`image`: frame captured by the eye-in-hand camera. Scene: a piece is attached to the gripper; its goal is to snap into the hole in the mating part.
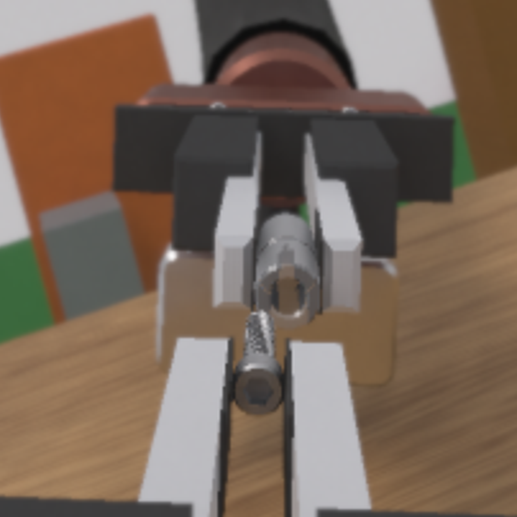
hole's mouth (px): (288, 297)
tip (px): (260, 325)
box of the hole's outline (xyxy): [269, 279, 306, 315]
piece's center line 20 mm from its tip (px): (258, 381)
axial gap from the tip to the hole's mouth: 12.8 mm
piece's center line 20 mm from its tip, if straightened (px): (257, 381)
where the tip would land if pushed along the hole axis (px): (261, 296)

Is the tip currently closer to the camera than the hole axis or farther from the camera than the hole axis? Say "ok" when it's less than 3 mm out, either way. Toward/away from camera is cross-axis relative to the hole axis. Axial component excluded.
ok

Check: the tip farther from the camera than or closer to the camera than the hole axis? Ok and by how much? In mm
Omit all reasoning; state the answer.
closer, 0.1 mm

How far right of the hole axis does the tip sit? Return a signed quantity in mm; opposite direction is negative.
-4.0
